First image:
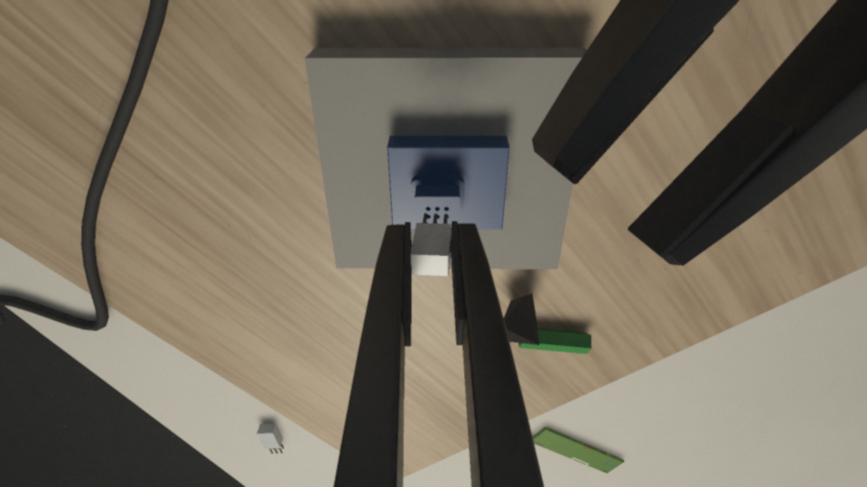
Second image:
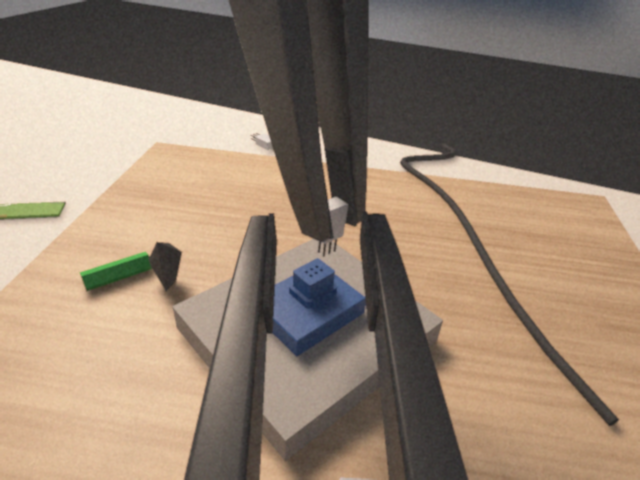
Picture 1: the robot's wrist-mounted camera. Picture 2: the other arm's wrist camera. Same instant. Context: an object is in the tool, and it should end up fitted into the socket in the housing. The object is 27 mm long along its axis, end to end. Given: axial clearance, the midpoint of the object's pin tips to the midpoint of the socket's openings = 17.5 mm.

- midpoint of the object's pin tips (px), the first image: (435, 219)
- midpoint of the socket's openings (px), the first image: (437, 212)
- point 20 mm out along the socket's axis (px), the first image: (436, 242)
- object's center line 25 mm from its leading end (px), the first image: (430, 261)
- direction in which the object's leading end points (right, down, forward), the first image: [0.08, -0.56, 0.82]
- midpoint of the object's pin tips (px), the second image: (326, 251)
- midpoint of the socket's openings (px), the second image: (314, 271)
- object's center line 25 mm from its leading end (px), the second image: (332, 207)
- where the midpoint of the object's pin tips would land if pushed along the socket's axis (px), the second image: (324, 278)
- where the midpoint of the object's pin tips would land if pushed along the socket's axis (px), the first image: (436, 194)
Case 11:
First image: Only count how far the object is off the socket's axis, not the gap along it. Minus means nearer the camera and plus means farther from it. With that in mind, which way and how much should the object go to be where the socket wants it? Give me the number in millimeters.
+7.9 mm
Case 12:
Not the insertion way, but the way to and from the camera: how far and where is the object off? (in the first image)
7.9 mm too close to the camera
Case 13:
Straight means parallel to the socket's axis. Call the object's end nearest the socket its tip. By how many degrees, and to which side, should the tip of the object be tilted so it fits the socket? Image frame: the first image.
3.3° to the left
